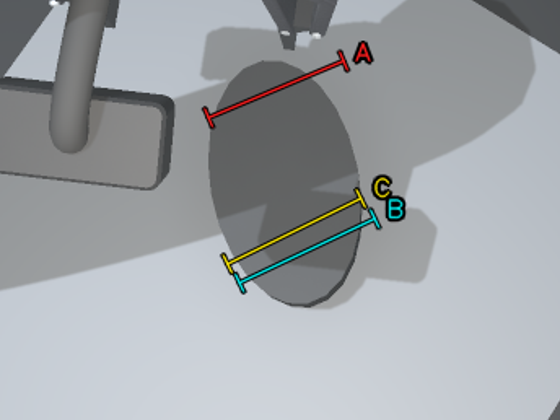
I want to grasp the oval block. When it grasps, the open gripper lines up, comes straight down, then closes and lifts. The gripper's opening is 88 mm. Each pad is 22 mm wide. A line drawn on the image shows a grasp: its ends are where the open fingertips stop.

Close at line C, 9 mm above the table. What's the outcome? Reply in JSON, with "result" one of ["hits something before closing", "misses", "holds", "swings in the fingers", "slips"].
{"result": "hits something before closing"}
